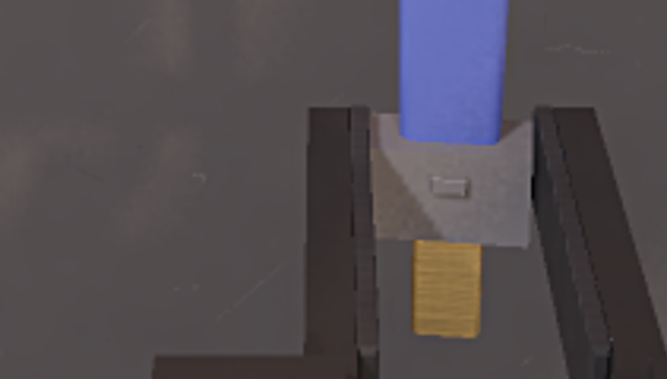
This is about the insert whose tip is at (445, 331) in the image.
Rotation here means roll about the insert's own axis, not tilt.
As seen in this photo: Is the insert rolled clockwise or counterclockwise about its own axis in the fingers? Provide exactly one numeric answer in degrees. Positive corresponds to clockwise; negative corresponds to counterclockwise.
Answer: 6
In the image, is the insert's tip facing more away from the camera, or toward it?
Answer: Away
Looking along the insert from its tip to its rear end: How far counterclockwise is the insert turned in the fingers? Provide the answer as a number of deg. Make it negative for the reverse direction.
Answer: 6
